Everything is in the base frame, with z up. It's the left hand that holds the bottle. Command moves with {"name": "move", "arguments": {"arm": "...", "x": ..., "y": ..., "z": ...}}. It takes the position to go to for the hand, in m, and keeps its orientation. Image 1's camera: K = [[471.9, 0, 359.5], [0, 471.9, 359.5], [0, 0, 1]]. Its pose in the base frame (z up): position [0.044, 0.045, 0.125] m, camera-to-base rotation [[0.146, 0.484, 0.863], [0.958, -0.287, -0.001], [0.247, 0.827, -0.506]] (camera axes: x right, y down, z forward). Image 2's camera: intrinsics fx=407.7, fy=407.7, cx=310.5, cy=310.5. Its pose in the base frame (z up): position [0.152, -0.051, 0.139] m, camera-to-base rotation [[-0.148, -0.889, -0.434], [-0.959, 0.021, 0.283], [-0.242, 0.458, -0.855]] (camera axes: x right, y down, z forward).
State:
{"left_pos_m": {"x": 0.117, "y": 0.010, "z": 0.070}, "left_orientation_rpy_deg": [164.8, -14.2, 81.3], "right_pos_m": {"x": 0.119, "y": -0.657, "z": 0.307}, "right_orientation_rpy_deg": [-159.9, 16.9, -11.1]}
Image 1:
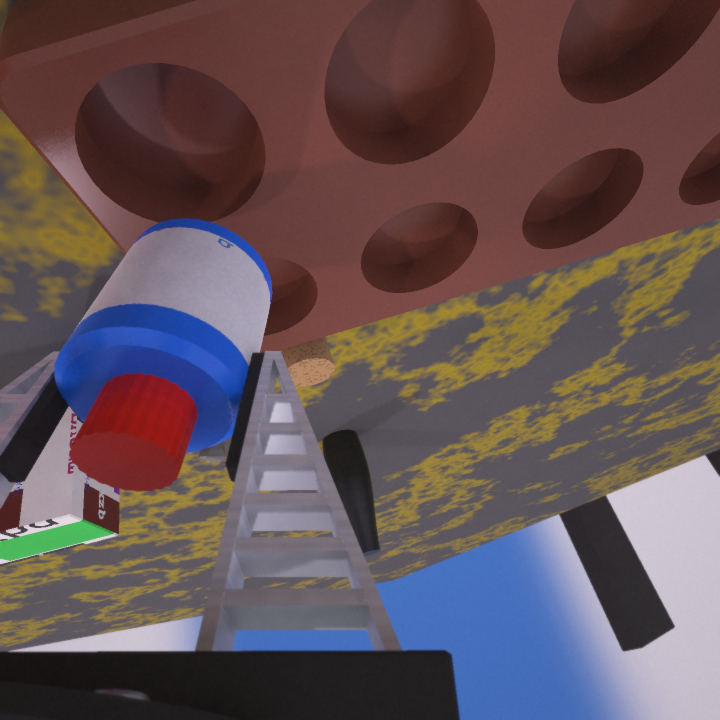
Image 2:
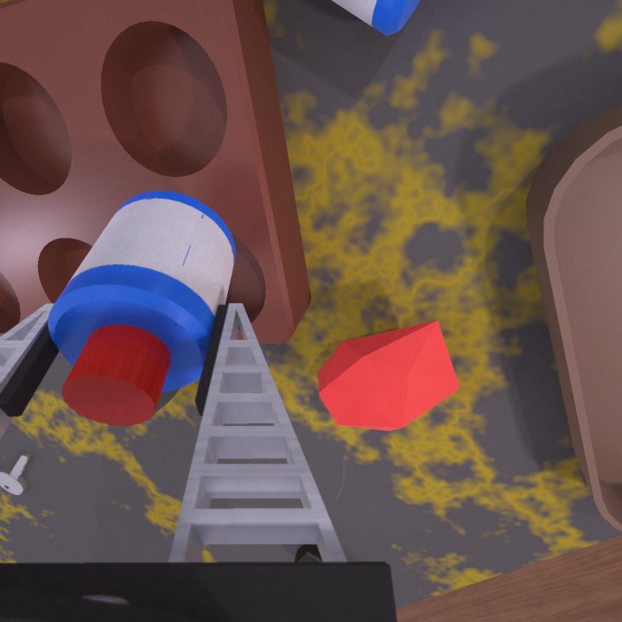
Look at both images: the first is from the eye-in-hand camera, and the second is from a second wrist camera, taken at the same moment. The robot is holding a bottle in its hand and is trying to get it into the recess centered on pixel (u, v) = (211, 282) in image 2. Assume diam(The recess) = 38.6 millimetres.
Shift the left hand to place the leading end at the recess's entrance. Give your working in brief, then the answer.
Now at {"x": 0.117, "y": 0.010, "z": 0.070}
Move by {"x": -0.019, "y": 0.004, "z": -0.018}
x: 0.117 - 0.019 = 0.098
y: 0.010 + 0.004 = 0.014
z: 0.070 - 0.018 = 0.052
Final answer: {"name": "move", "arguments": {"arm": "left", "x": 0.098, "y": 0.014, "z": 0.052}}
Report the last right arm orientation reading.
[-159.9, 16.9, -11.1]
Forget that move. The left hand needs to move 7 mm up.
{"name": "move", "arguments": {"arm": "left", "x": 0.117, "y": 0.010, "z": 0.077}}
